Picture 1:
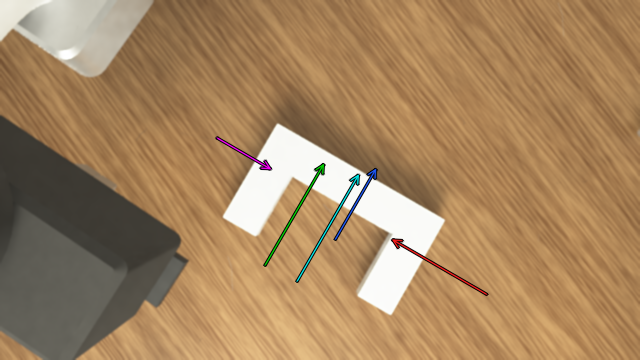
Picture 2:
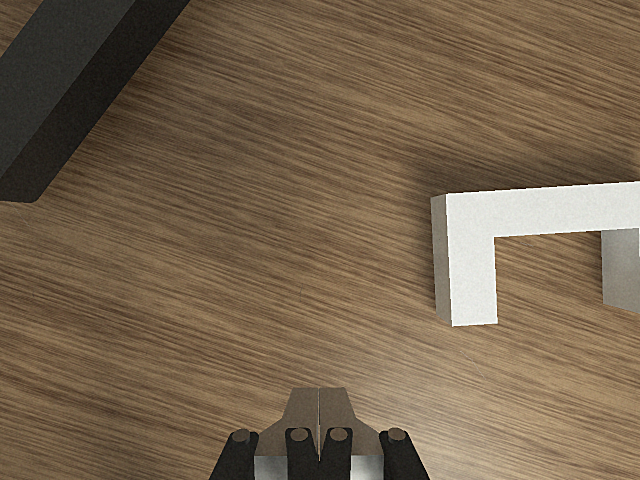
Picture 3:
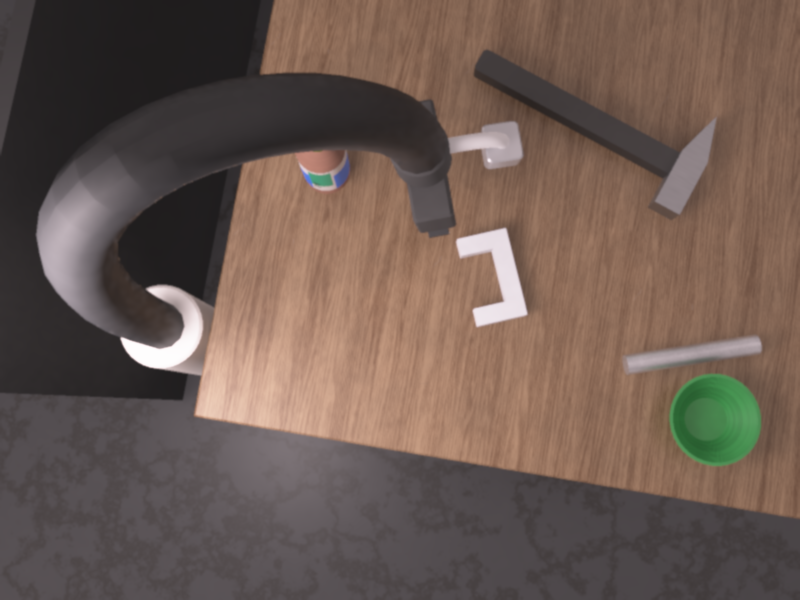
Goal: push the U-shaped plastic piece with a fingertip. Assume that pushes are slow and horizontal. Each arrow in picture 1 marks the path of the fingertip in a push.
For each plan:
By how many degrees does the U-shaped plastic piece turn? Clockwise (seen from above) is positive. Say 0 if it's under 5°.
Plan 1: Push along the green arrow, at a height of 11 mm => 16
